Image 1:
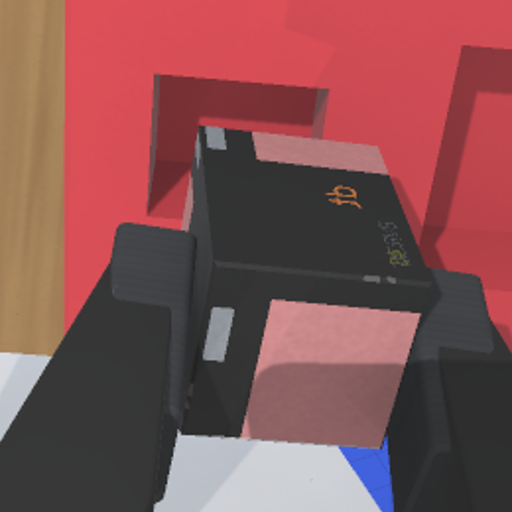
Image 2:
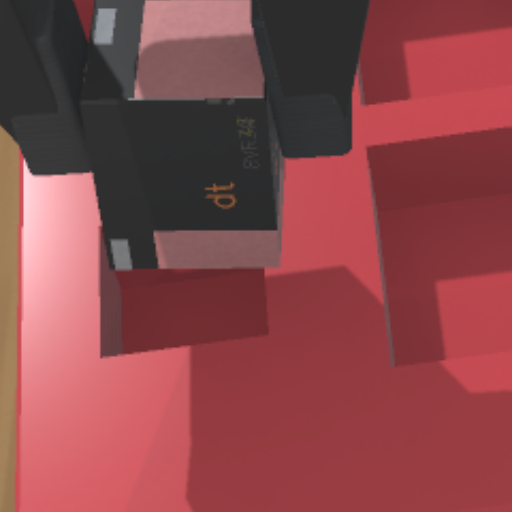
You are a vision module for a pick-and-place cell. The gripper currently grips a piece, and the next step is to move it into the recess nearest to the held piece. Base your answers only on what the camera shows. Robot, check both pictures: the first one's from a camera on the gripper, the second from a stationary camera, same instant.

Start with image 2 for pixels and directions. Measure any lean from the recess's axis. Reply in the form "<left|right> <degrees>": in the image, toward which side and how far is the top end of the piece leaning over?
right 6

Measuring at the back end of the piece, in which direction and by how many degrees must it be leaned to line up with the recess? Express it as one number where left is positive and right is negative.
+6°

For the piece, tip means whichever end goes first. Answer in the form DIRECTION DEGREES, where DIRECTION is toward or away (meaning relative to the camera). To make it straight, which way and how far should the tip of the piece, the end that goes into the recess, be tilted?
away 3

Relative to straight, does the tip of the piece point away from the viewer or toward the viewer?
toward

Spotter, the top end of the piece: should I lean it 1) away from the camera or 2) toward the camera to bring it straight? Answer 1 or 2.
2

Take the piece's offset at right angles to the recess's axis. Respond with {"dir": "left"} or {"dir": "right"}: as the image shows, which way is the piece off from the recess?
{"dir": "right"}

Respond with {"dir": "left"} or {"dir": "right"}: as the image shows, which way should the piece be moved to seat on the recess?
{"dir": "left"}

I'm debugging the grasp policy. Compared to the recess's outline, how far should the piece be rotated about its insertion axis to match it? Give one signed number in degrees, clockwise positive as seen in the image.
-5°
